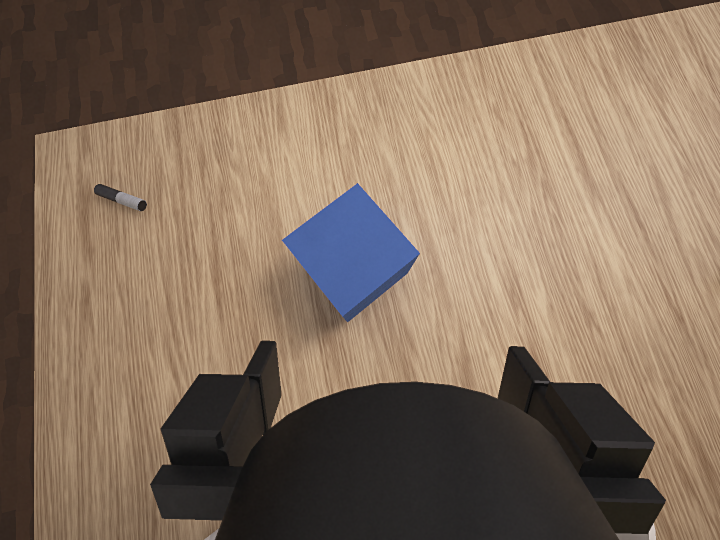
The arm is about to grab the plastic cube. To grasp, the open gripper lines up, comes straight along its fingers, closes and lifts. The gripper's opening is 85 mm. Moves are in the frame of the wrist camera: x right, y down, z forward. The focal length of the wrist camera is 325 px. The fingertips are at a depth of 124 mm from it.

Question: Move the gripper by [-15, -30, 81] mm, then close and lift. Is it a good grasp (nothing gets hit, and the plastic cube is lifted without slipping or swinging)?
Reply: No.

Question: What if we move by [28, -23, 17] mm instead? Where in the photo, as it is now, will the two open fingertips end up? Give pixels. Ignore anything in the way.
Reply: [353, 304] and [549, 308]

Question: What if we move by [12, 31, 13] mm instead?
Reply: [314, 432] and [515, 438]

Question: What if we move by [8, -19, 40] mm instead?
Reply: [315, 307] and [484, 311]

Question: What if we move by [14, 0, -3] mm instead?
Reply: [315, 371] and [543, 376]

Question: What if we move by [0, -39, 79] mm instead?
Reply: [310, 268] and [446, 271]

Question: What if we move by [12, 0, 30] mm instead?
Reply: [319, 349] and [498, 353]

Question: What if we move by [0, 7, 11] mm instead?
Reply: [286, 377] and [490, 382]

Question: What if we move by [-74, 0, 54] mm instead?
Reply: [170, 339] and [323, 343]
